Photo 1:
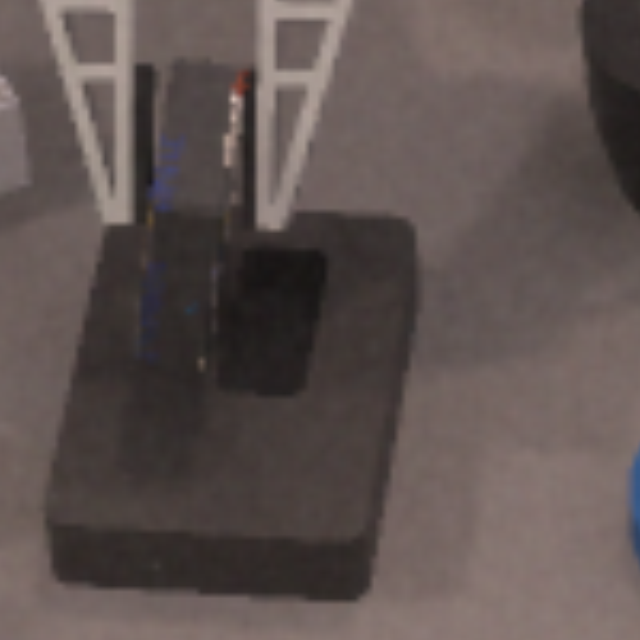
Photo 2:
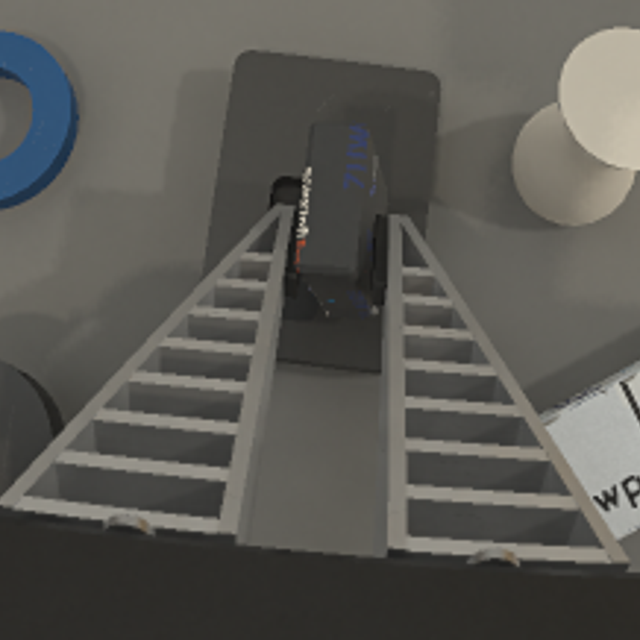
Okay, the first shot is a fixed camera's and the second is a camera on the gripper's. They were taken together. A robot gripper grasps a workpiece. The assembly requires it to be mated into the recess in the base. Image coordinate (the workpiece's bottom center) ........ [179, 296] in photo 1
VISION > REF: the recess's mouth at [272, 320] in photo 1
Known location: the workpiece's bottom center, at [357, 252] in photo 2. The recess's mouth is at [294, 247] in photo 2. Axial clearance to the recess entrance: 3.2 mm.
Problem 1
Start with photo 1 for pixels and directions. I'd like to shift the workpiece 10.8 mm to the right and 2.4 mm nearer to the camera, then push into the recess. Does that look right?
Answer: No. Tilt the workpiece's top 9° to the left and 7° further from the camera, pivoting on its bottom. Then make that move, and slide it straight in.
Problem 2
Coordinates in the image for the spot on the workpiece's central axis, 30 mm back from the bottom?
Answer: [199, 134]
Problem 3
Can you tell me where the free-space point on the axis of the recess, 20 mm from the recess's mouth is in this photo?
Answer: [260, 200]
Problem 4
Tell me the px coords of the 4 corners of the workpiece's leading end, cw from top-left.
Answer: [160, 223], [218, 232], [199, 369], [139, 360]
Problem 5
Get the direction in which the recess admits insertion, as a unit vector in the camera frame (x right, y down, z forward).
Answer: [-0.04, 0.63, 0.77]
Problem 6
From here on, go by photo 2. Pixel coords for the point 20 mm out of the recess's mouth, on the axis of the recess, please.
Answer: [291, 224]
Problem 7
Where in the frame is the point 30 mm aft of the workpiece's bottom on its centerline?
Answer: [331, 194]
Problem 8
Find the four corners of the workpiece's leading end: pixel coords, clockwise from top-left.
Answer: [343, 192], [383, 194], [372, 315], [331, 312]
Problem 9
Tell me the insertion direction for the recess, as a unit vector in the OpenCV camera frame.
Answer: [-0.01, 0.15, 0.99]
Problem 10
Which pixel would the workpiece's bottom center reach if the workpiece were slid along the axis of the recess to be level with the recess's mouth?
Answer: [357, 255]
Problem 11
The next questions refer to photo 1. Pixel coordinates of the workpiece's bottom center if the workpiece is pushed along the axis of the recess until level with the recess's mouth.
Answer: [182, 314]
